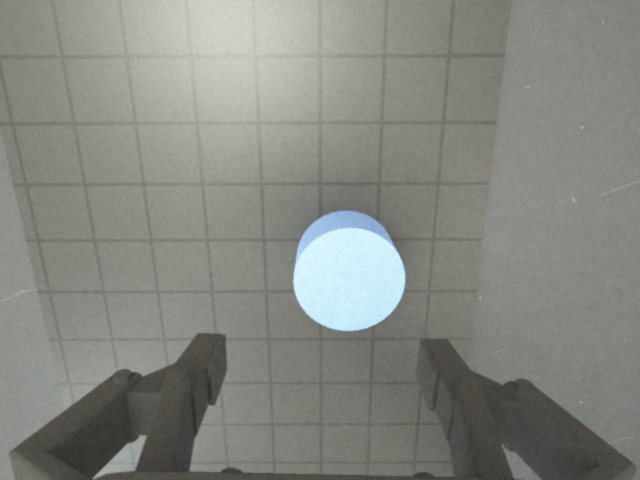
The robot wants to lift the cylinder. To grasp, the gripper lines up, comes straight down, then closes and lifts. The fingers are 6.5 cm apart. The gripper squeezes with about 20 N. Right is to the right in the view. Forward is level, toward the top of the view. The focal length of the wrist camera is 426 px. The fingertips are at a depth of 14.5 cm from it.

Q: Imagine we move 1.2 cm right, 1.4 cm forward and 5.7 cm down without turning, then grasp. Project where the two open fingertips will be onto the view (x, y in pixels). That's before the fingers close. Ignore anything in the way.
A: [276, 254] and [418, 258]

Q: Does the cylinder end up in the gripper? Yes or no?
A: Yes

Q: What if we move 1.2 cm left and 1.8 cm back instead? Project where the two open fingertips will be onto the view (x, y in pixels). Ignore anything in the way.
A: [196, 397] and [380, 401]

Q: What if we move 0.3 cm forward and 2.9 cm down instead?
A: [241, 306] and [402, 310]

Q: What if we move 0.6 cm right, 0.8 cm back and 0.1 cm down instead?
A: [244, 371] and [431, 376]

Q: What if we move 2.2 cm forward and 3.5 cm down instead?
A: [241, 257] and [402, 261]

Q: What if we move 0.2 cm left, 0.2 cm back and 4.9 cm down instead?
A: [244, 293] and [388, 297]

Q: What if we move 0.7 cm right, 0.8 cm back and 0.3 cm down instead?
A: [249, 365] and [433, 370]

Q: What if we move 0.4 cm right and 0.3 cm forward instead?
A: [236, 343] and [428, 348]
